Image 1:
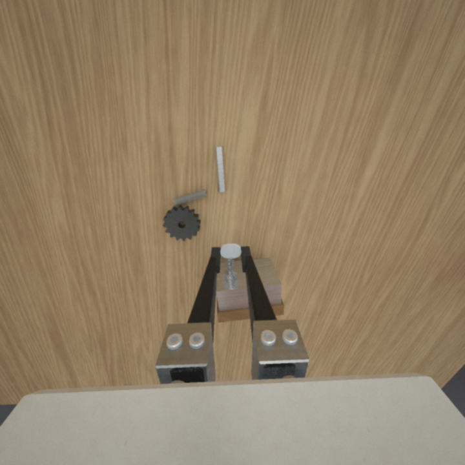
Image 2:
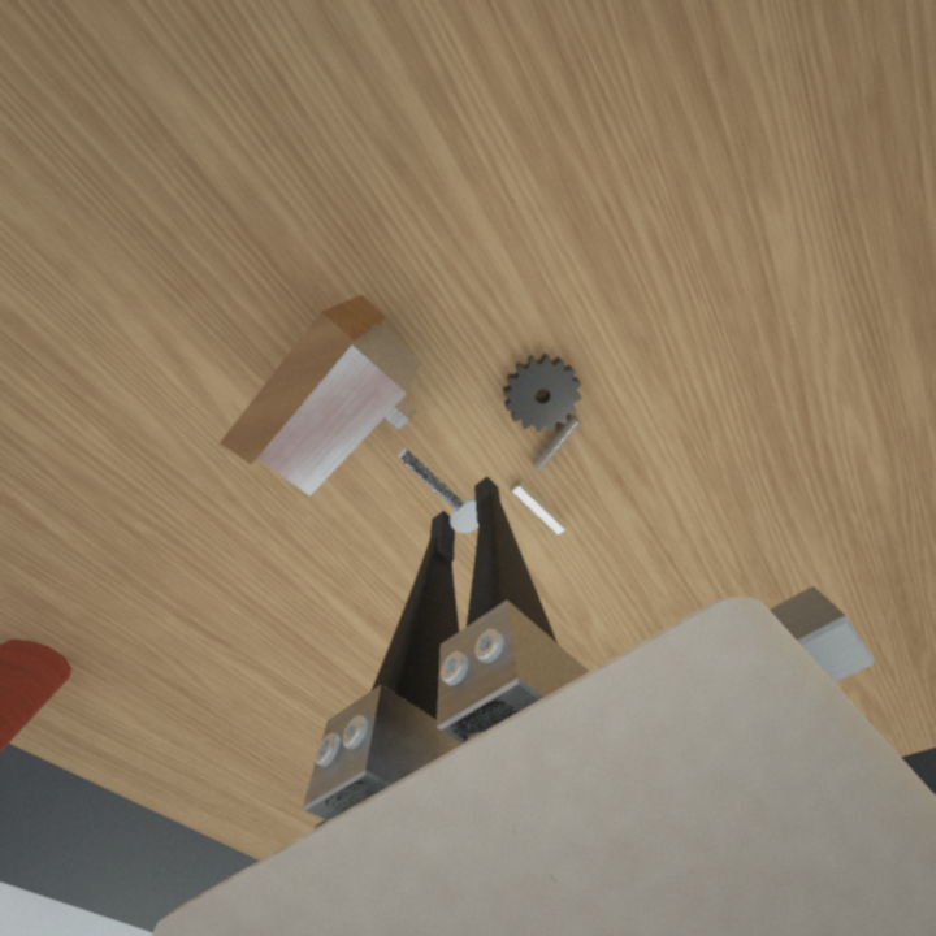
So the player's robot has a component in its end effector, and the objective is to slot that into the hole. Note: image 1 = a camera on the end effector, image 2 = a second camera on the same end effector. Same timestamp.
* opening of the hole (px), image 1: [230, 271]
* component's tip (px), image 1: [231, 287]
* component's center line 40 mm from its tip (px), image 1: [230, 247]
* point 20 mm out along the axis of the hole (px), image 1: [228, 254]
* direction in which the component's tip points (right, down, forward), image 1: [0.01, 0.90, 0.44]
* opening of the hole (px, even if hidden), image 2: [406, 420]
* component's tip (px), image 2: [401, 452]
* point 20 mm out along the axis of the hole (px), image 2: [442, 451]
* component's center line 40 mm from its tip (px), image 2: [475, 520]
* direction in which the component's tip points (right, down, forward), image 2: [-0.66, -0.67, -0.35]
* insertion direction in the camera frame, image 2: [-0.71, -0.62, -0.33]
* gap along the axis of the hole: 3 mm
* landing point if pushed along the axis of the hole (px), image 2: [396, 447]
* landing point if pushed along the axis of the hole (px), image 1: [231, 289]
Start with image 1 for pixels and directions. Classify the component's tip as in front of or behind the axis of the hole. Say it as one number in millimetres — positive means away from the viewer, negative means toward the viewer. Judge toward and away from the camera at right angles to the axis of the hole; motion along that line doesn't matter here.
-25
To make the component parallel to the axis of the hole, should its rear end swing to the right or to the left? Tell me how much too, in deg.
left, 4°
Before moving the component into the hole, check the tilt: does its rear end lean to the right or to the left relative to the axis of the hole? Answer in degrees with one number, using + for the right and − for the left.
+4
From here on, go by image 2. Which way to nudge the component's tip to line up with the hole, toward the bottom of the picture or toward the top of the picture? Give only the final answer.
up
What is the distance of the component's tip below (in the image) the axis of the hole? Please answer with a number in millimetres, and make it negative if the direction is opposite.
+11
